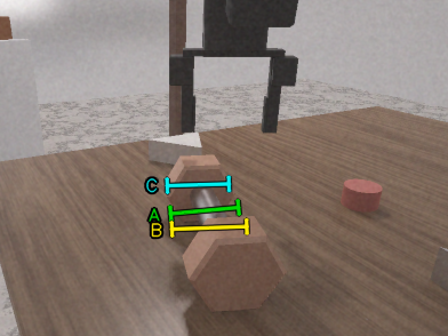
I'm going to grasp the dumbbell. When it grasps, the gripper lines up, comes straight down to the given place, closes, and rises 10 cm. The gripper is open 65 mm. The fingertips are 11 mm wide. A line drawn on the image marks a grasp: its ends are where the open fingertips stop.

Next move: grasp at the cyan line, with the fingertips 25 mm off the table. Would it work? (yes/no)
no
